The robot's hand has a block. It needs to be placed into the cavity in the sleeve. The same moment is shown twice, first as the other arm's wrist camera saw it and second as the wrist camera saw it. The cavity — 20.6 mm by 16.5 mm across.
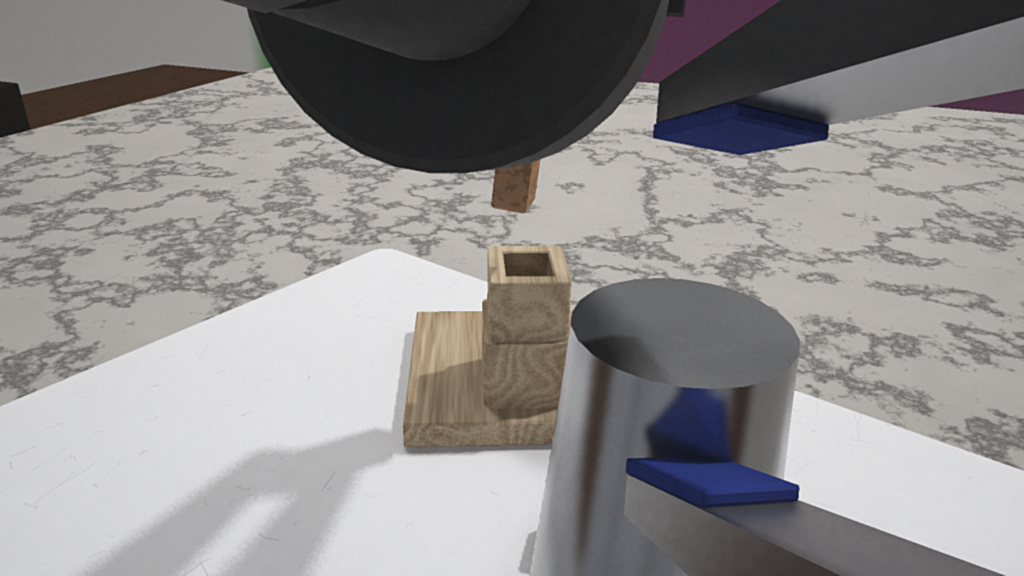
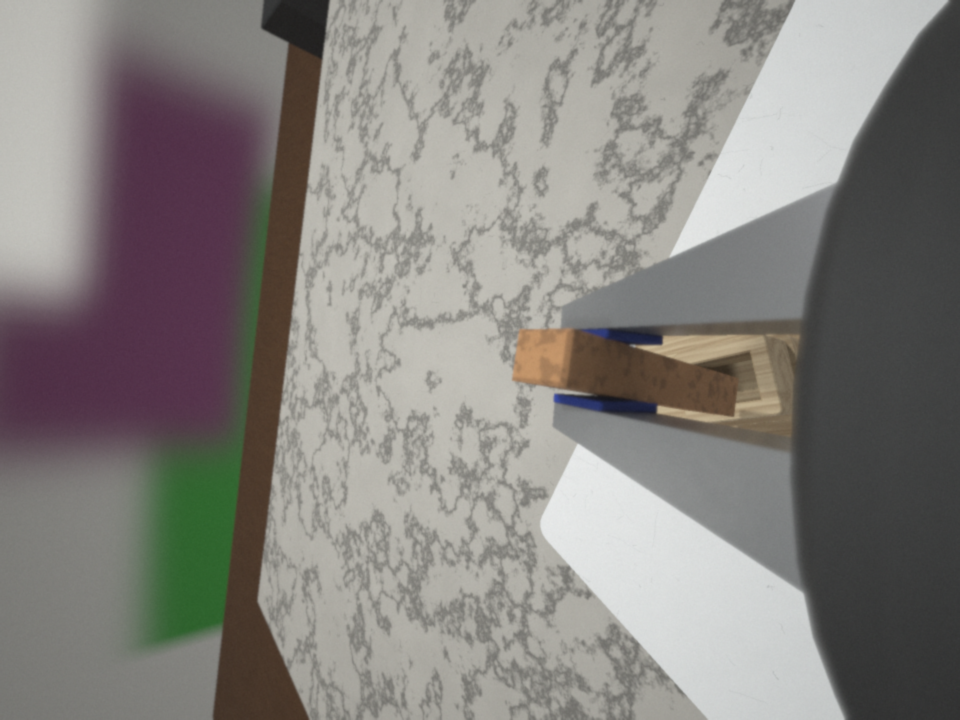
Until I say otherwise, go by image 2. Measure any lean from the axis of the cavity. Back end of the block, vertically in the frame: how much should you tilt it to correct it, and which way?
5°, down

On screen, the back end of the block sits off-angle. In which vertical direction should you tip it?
Down

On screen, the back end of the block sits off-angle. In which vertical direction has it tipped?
Up

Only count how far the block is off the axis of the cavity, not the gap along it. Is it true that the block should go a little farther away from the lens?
Yes

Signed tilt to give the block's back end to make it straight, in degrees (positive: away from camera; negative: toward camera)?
-3°

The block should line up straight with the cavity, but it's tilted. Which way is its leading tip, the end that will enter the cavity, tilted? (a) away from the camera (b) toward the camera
b

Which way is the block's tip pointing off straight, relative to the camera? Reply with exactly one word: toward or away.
toward

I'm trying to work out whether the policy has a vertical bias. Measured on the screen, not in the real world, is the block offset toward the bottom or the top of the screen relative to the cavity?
Bottom

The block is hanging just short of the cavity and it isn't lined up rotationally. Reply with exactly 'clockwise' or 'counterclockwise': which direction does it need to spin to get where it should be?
counterclockwise
